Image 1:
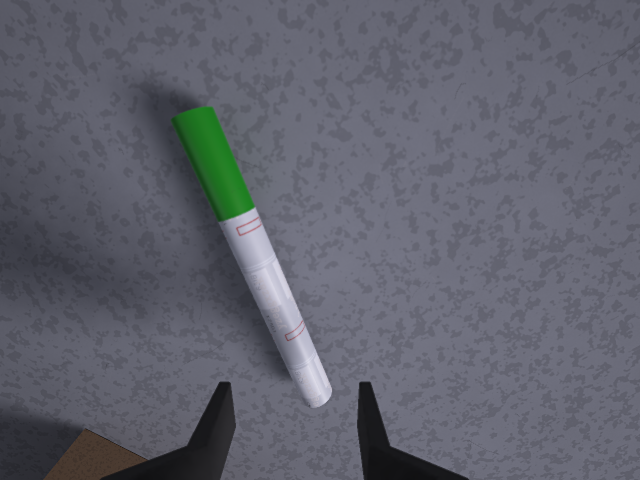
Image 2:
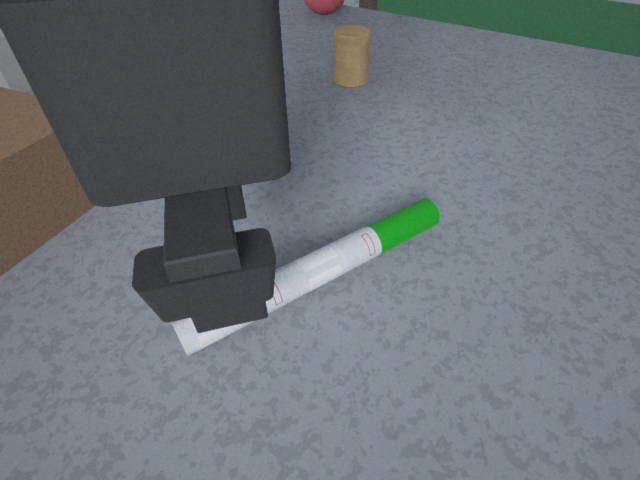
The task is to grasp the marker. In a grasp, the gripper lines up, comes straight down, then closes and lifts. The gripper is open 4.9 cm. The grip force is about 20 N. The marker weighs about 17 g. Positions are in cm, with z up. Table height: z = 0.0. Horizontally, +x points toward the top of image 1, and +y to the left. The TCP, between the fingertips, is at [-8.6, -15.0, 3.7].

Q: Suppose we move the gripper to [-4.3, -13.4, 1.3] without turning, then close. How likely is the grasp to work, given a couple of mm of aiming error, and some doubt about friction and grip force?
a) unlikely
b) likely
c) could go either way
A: a
